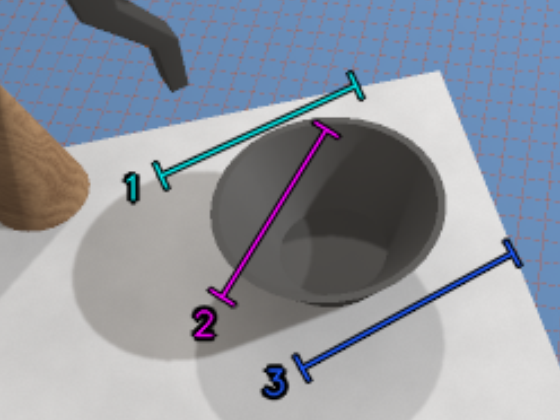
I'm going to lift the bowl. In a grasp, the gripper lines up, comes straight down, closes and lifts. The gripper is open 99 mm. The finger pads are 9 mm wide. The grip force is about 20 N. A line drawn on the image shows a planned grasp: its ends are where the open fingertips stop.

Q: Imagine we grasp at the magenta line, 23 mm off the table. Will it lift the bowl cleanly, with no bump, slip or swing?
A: Yes
